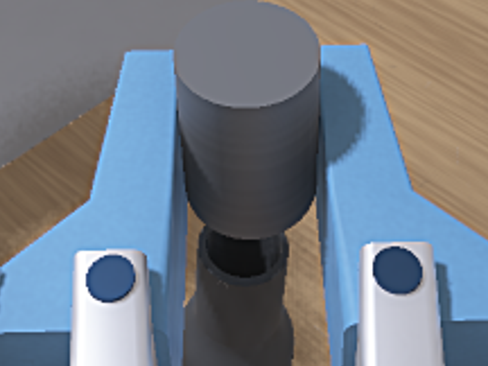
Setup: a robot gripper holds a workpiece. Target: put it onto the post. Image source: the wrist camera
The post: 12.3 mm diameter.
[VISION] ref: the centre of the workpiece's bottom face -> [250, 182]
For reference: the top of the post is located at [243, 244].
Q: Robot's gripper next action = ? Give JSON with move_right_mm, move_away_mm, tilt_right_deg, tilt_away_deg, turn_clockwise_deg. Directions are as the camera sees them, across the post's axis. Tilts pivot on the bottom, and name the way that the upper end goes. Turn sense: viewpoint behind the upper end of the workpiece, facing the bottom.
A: {"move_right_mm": -0.2, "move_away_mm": 3.1, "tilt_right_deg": 4, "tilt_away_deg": 6, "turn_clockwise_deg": 0}
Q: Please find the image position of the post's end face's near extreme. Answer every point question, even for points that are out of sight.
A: [239, 284]
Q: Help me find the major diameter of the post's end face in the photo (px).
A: 92
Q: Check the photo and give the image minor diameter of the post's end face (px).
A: 77
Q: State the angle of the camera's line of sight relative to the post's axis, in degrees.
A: 39.2
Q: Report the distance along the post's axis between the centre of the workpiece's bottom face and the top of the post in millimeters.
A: 15.1 mm
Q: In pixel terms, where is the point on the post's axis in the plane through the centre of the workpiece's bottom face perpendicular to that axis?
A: [250, 163]
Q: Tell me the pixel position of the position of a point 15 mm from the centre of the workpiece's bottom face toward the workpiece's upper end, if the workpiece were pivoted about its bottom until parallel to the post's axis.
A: [259, 89]
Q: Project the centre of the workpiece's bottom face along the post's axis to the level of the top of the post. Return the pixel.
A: [243, 264]
